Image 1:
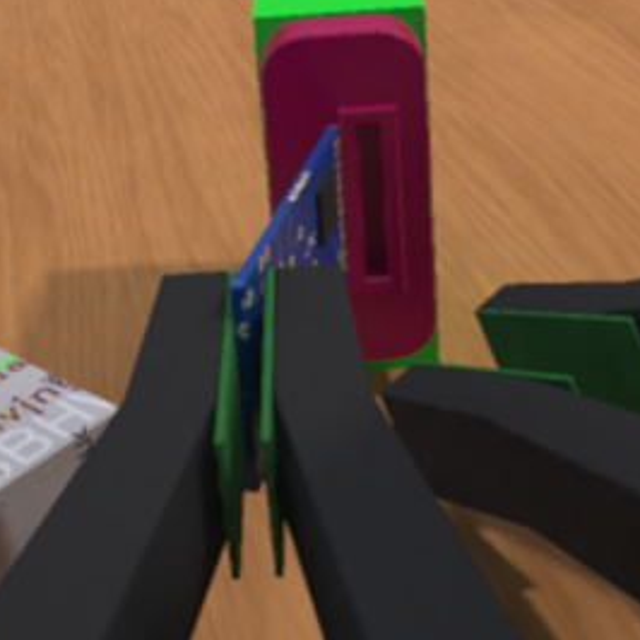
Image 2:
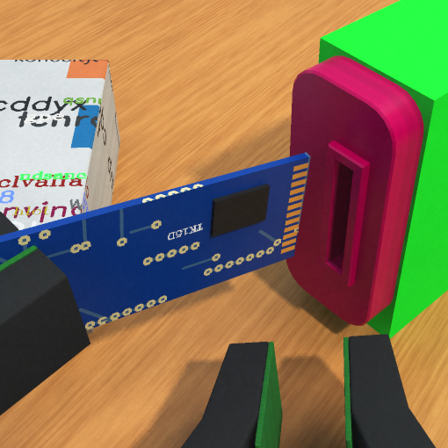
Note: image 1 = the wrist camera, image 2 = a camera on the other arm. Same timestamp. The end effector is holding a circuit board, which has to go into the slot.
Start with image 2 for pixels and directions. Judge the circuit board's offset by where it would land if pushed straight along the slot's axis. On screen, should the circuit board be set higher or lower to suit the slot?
lower
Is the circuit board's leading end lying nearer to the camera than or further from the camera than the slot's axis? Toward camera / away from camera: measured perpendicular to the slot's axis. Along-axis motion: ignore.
further
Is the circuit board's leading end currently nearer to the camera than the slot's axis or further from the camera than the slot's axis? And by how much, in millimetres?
further, 1 mm
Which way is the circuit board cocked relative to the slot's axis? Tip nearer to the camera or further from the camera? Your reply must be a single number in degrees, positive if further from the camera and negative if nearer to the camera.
-1
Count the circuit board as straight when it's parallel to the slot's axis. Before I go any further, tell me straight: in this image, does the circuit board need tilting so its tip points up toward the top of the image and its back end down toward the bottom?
Yes
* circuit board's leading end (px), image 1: (337, 203)
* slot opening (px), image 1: (373, 203)
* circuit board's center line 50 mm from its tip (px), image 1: (273, 333)
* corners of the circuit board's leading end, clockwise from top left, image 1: (328, 126), (338, 126), (346, 278), (337, 278)
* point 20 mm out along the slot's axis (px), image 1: (380, 259)
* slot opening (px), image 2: (338, 220)
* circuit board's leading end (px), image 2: (300, 206)
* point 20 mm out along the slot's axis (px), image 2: (270, 266)
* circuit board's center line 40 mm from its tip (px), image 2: (121, 263)
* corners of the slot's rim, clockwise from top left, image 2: (337, 163), (350, 172), (339, 271), (327, 262)
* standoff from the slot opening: 6 mm
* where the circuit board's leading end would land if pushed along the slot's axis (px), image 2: (318, 194)
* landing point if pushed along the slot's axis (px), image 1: (336, 189)
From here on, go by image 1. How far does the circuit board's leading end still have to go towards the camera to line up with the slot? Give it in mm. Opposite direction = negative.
-3
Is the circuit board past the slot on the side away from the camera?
No
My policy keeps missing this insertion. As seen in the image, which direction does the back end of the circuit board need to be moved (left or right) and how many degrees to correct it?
Right, 11 degrees
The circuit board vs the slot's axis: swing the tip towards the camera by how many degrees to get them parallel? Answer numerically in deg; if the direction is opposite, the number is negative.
7
